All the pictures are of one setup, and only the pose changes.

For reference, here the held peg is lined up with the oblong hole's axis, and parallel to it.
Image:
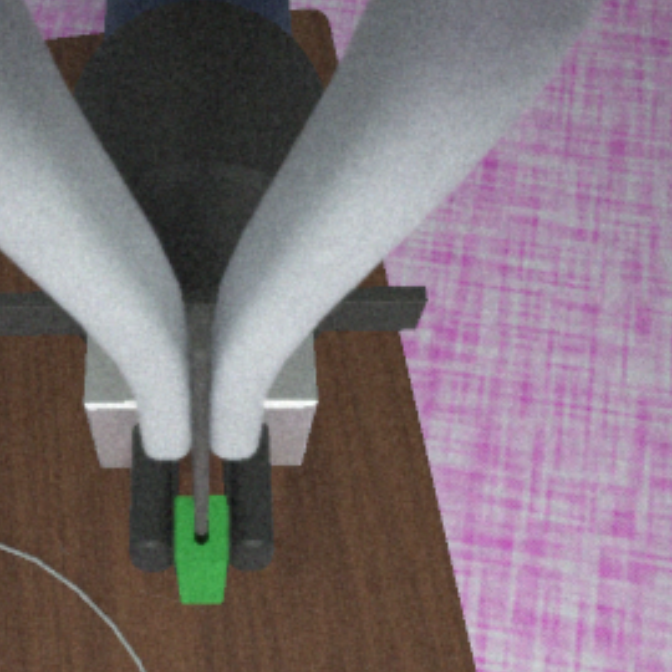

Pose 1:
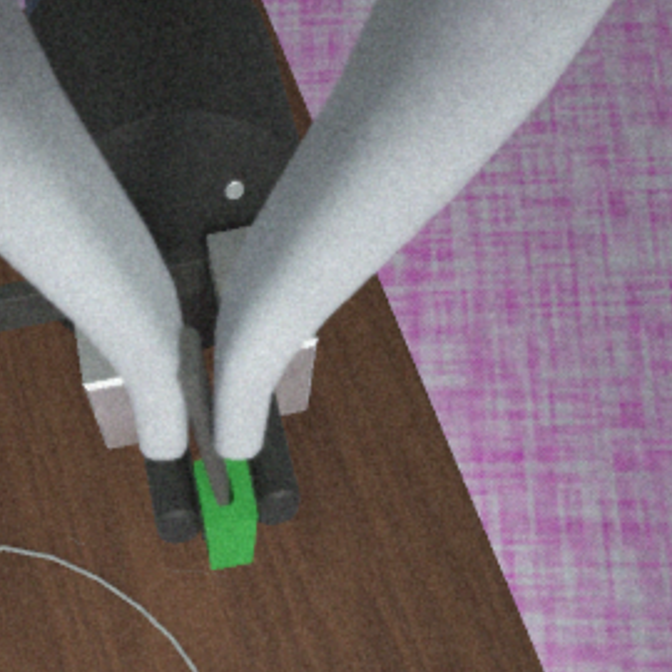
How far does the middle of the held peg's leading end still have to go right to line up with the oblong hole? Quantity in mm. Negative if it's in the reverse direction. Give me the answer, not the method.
0.6
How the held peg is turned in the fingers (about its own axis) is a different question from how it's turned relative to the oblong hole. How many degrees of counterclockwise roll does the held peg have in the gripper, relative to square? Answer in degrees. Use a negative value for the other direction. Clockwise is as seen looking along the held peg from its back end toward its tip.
-1.1
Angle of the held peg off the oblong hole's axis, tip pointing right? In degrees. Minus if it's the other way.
3.1
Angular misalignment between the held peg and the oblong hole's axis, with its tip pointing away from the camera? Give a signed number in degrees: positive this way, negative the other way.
6.3
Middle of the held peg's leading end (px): (222, 490)
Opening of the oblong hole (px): (225, 489)
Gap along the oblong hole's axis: 3.6 mm

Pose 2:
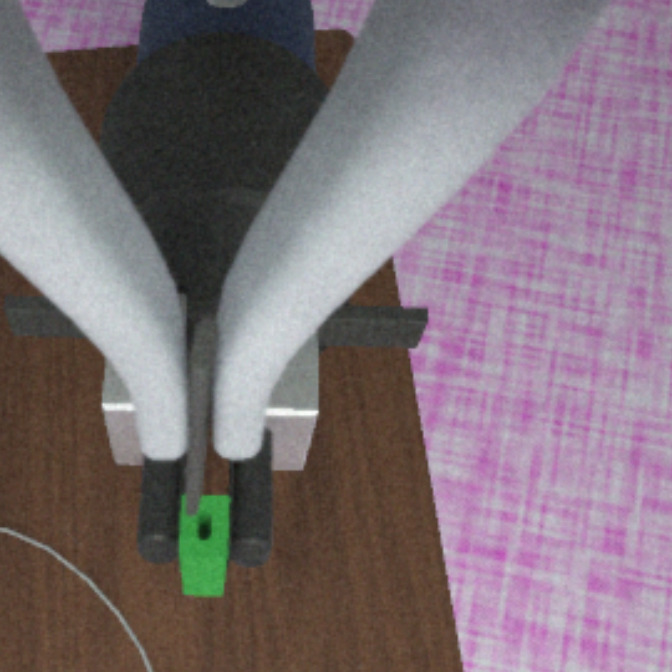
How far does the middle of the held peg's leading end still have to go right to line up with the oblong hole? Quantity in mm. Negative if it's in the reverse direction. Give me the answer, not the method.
2.6
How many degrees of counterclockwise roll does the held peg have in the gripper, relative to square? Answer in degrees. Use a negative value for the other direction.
-11.7
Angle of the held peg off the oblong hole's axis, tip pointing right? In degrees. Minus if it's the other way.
-1.9
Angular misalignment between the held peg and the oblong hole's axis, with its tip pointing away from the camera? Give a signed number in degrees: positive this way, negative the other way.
5.7
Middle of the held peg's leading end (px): (193, 500)
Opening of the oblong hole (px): (204, 525)
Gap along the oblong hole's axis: 18.6 mm

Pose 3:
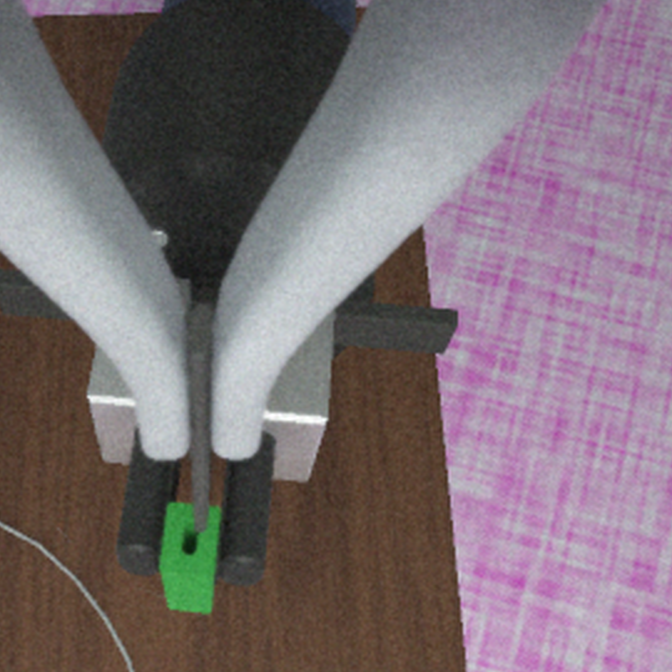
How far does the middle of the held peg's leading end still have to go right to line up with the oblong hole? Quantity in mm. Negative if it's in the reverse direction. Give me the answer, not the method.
-2.7
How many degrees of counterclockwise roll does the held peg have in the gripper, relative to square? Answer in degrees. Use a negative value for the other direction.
-6.0
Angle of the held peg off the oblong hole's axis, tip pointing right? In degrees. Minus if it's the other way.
0.0
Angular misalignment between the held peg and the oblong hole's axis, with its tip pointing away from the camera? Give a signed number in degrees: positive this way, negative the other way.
0.0
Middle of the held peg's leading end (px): (201, 517)
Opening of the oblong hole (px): (190, 538)
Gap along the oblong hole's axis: 1.8 mm

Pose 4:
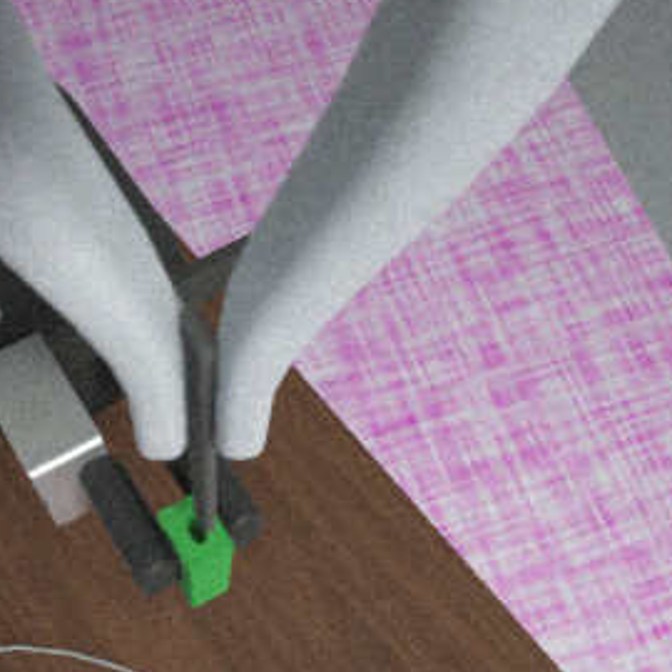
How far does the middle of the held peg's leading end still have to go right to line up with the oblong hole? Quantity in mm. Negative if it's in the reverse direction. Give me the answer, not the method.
-2.2
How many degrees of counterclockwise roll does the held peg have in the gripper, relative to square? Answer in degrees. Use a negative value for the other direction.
26.4
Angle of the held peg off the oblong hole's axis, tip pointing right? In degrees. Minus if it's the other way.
0.8
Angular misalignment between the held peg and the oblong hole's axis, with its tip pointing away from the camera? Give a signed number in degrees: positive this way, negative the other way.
0.2
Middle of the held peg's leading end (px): (204, 518)
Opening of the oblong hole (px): (195, 529)
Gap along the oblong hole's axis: 9.6 mm

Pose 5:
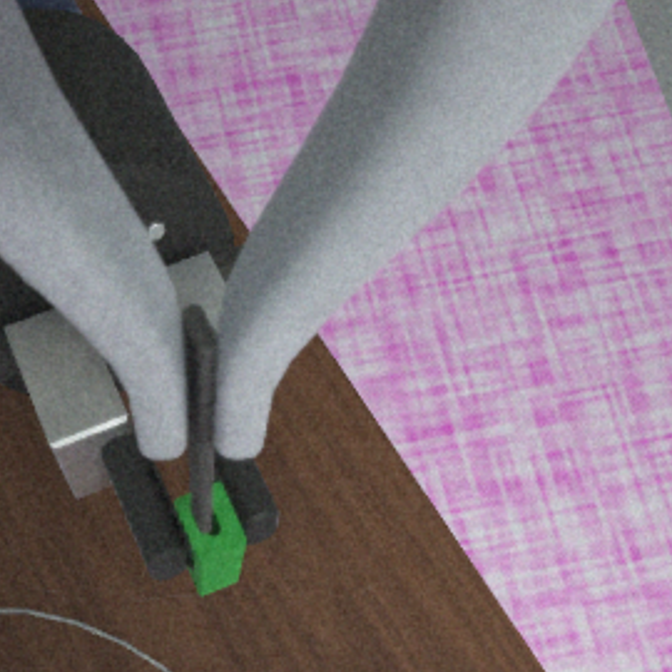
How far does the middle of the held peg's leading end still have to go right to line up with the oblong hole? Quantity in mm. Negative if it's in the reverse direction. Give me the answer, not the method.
2.2
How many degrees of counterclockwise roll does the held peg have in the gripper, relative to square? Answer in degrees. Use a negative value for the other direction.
21.7
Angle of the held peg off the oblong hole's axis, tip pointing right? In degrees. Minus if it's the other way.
0.2
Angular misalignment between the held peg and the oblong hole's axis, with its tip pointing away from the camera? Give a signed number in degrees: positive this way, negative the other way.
-2.0
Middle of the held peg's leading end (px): (201, 519)
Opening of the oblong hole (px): (210, 521)
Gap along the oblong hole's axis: 8.1 mm

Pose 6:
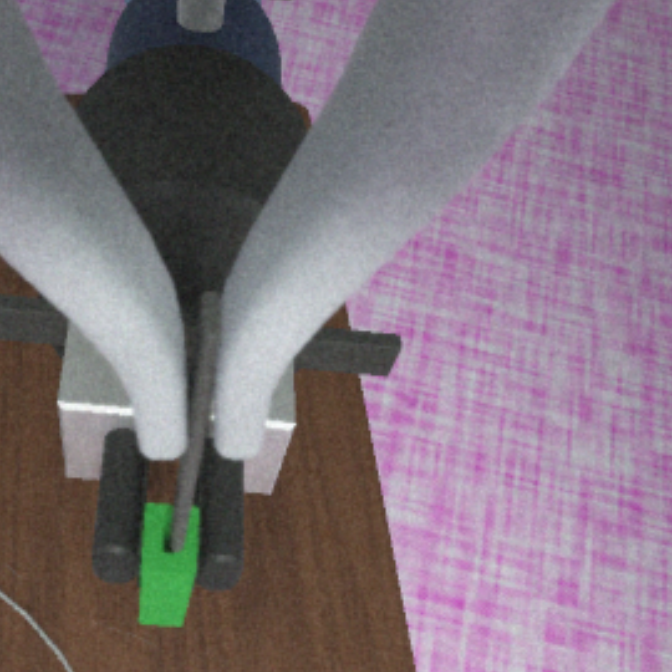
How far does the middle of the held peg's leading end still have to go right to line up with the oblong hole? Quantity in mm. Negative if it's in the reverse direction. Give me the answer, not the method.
-1.4
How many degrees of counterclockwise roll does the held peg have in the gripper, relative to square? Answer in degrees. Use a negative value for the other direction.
0.7
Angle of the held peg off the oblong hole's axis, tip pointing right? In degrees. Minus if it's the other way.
0.0
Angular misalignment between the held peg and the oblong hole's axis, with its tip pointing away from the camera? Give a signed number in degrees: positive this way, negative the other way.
0.0
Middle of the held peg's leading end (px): (177, 537)
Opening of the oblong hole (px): (170, 538)
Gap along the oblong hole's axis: 0.9 mm

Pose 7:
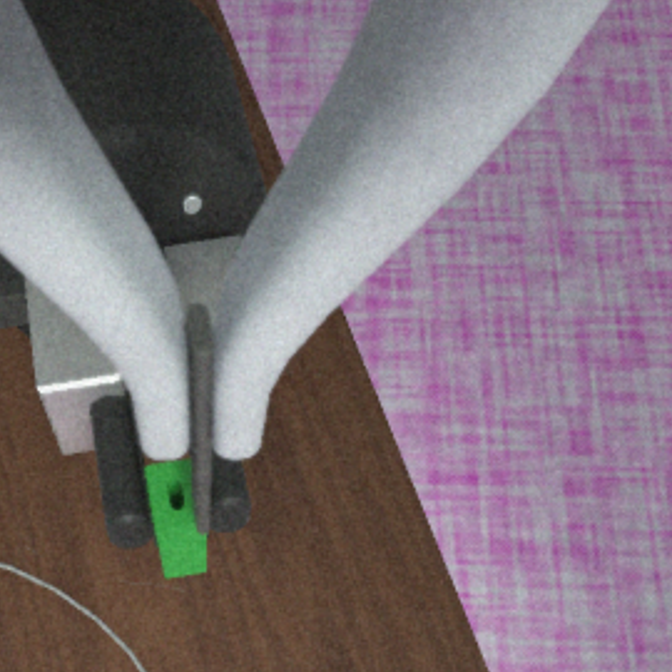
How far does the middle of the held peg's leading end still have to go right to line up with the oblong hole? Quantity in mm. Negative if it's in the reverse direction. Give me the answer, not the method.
-5.5
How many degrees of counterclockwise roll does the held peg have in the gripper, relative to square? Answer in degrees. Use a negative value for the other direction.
9.8
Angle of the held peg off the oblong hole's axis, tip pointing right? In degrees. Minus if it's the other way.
0.0
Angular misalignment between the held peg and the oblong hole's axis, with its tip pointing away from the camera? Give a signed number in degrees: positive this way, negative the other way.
0.0
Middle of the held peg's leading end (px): (201, 519)
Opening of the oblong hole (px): (175, 494)
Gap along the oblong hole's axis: 2.7 mm
